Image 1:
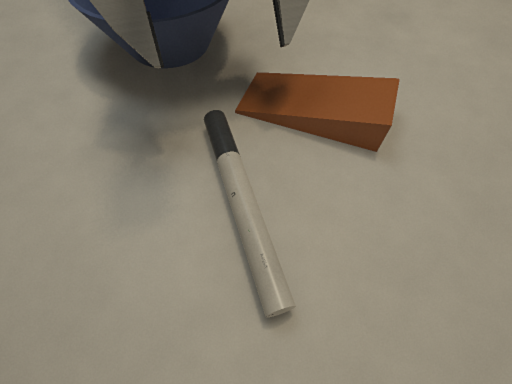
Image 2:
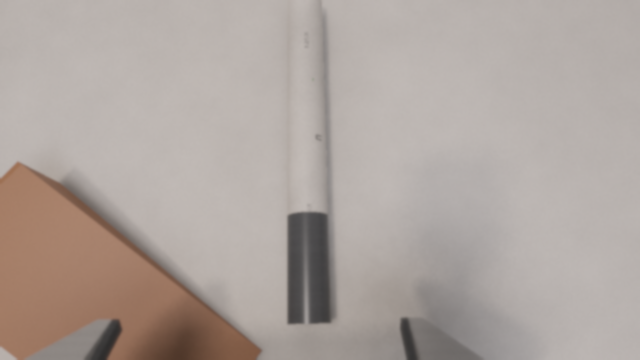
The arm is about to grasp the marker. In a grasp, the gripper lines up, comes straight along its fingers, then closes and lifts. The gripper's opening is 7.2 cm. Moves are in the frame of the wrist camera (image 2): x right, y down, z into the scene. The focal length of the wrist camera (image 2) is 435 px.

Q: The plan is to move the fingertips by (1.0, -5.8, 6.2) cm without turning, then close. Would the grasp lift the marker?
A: No
